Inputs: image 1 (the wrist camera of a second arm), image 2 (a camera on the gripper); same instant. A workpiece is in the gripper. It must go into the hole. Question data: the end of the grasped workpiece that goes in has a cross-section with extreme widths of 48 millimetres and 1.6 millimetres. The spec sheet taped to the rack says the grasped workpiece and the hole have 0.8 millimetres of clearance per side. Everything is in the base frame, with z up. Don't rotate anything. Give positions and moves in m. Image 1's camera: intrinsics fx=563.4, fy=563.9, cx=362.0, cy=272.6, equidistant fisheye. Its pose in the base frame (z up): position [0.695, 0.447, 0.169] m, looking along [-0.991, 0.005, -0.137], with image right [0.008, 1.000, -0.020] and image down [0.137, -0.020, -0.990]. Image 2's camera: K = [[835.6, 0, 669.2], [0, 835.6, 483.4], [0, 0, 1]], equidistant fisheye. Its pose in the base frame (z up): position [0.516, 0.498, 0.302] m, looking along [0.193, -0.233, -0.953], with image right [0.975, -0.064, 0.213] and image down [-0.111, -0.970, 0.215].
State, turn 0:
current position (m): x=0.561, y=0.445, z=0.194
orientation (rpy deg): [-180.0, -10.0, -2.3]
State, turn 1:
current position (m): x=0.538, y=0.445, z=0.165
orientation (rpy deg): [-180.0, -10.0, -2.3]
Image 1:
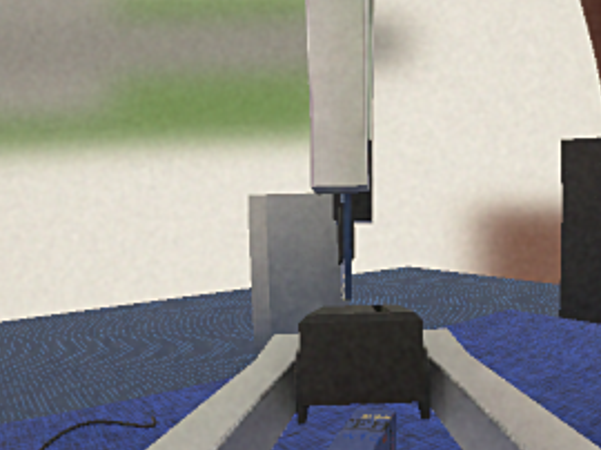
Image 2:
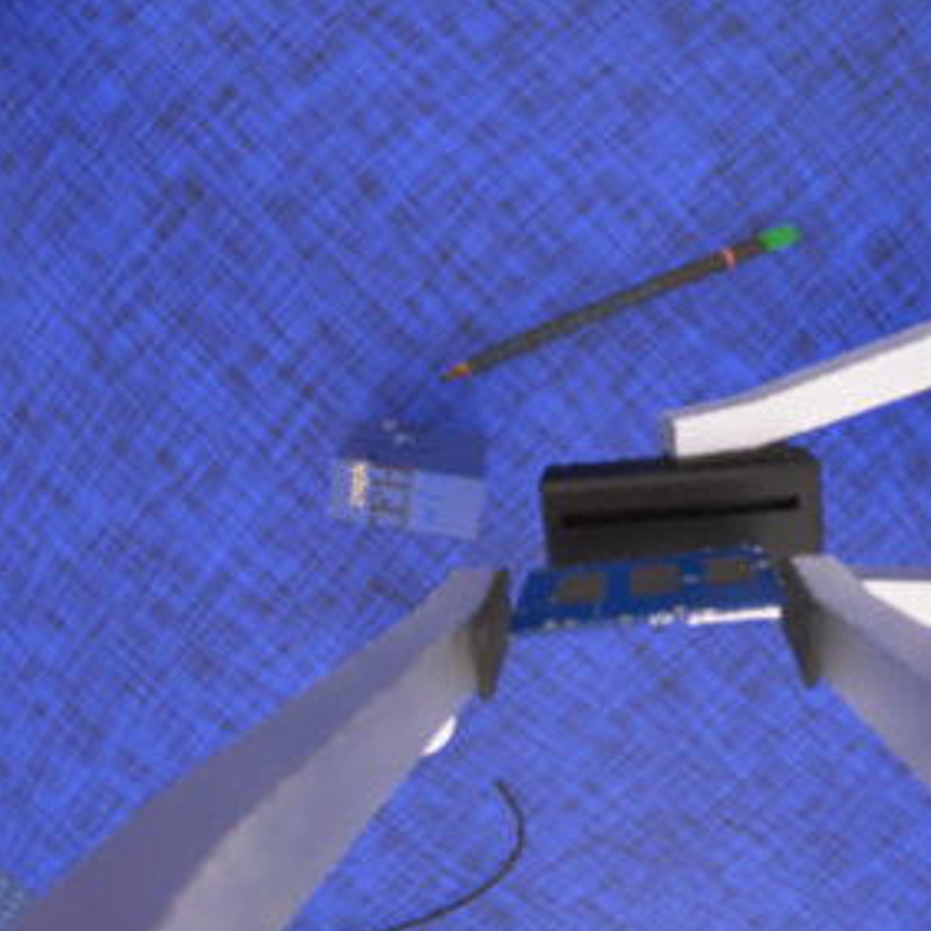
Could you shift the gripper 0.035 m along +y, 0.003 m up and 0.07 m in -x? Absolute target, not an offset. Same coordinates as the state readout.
x=0.468, y=0.480, z=0.168
